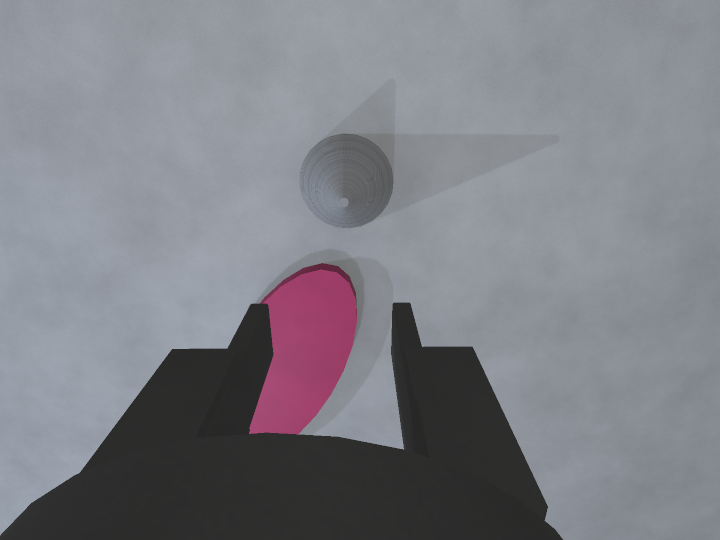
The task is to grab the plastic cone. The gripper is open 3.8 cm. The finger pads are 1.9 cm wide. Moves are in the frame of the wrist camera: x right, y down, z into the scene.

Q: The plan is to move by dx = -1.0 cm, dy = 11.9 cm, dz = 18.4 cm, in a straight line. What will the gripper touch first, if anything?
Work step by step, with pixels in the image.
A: Path of the gripper's tip: (331, 328) to (335, 448)
Height above the table: 16.4 cm to 4.0 cm
Nothing is in the way.
Answer: Nothing

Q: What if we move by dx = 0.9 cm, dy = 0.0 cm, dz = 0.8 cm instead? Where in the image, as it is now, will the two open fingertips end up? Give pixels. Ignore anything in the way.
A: (302, 325) and (414, 324)
